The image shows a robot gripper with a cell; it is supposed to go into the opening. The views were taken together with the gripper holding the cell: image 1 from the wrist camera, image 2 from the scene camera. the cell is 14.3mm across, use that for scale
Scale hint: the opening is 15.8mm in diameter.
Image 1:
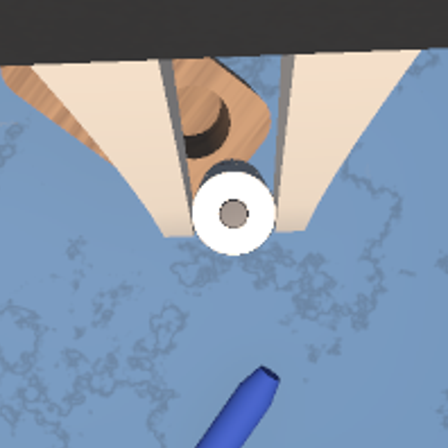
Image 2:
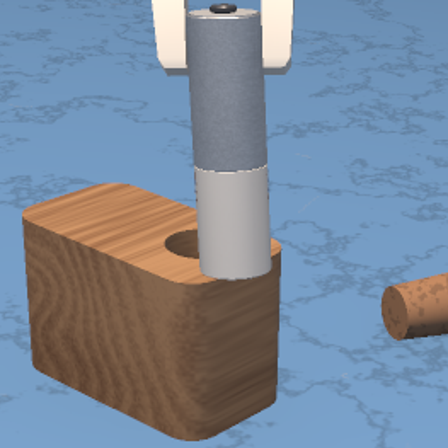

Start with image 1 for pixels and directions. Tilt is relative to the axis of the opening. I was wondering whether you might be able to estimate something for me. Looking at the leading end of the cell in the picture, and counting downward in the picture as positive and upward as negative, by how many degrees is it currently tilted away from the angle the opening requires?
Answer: +8°
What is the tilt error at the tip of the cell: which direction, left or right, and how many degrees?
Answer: Right, 4°
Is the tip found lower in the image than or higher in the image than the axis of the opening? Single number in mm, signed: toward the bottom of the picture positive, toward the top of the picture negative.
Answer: 15
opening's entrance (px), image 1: [193, 122]
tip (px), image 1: [232, 191]
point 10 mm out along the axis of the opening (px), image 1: [195, 129]
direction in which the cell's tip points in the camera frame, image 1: [-0.03, -0.08, 1.00]
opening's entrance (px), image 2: [202, 243]
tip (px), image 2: [235, 270]
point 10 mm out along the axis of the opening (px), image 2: [202, 198]
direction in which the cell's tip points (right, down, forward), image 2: [0.00, 0.93, 0.38]
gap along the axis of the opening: 1 mm
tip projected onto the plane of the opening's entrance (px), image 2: [235, 275]
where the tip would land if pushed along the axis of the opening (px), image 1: [232, 190]
